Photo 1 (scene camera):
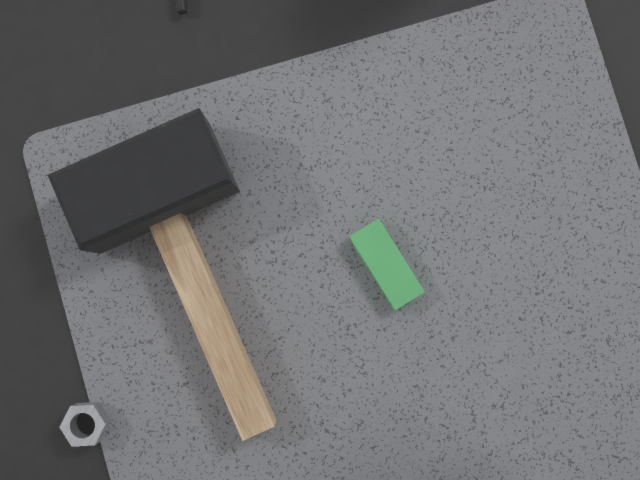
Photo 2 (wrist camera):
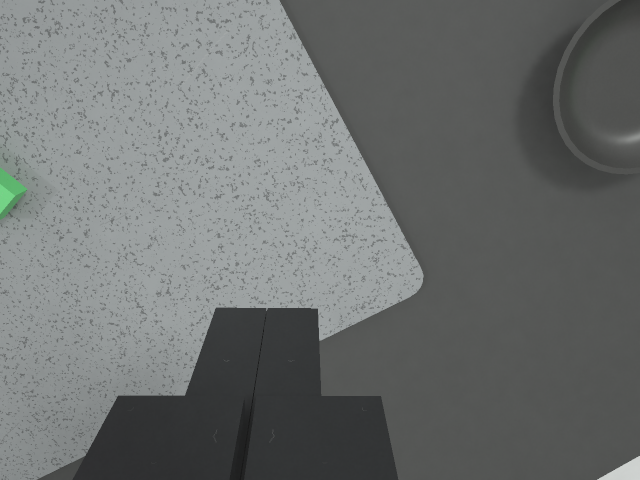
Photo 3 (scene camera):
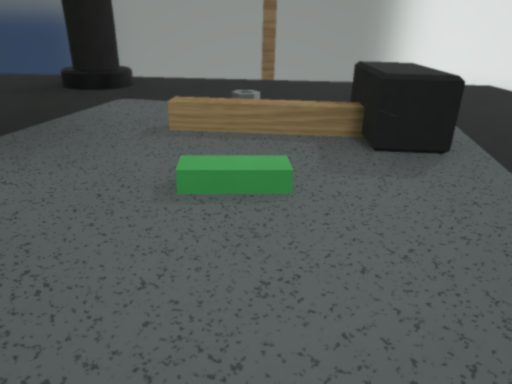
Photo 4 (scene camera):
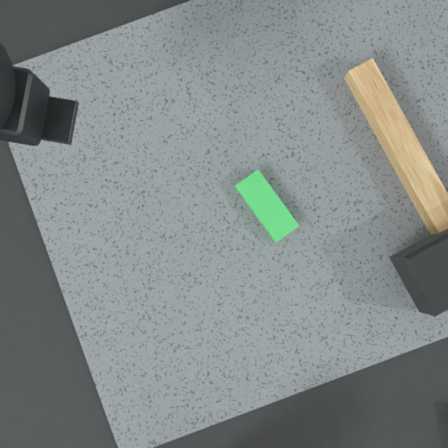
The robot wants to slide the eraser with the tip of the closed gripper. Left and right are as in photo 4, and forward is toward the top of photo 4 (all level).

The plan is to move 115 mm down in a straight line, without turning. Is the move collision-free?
Yes
